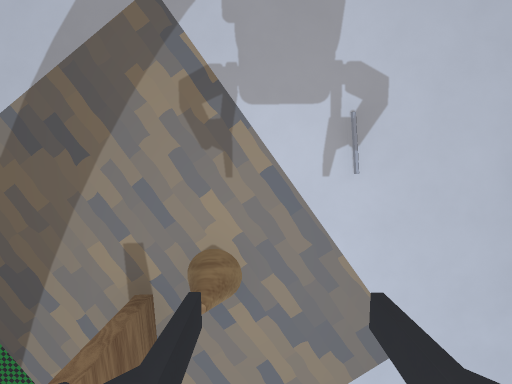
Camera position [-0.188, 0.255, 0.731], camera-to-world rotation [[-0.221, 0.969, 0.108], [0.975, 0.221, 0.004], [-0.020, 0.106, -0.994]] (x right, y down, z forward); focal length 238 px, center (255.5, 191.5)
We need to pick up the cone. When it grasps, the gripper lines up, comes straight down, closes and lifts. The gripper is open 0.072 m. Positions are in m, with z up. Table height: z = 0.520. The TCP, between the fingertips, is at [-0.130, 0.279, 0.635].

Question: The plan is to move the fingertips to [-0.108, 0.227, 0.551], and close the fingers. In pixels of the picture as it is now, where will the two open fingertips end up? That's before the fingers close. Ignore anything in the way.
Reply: [157, 258] and [248, 258]

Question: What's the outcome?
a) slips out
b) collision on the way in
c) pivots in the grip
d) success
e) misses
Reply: e
